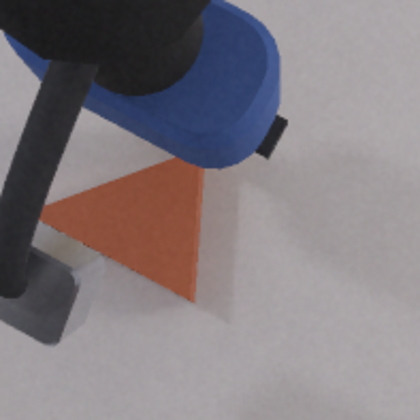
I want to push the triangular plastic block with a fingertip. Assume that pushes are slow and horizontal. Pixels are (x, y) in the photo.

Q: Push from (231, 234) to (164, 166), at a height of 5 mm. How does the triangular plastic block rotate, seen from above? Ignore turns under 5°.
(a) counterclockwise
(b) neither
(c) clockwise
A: a
